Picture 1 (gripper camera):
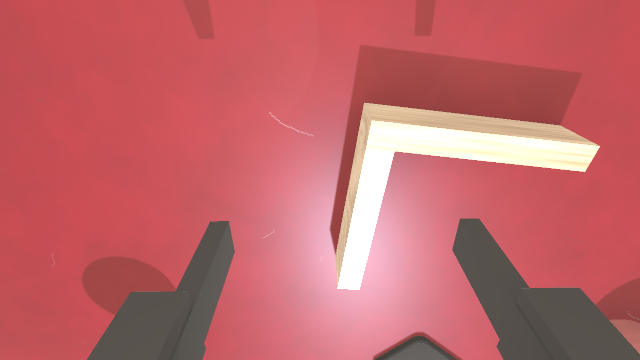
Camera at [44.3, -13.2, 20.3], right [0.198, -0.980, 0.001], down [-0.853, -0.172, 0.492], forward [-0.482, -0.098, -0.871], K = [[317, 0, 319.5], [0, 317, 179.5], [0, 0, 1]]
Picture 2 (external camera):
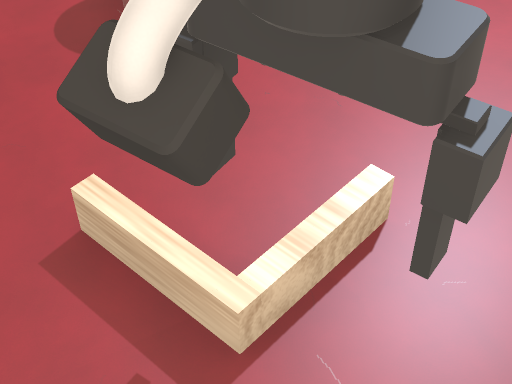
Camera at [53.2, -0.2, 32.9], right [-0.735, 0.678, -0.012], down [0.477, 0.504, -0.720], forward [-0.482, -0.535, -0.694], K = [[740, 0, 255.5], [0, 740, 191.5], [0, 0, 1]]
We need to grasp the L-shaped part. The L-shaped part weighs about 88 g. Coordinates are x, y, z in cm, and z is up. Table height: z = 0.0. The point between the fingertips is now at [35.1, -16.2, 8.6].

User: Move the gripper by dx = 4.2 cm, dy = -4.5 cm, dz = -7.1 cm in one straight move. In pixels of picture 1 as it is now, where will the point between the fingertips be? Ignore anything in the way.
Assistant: [423, 119]

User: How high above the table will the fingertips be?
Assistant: 1.5 cm

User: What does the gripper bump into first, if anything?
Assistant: The L-shaped part

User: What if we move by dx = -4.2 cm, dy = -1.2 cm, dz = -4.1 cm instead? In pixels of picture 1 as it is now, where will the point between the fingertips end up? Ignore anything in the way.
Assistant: [343, 247]
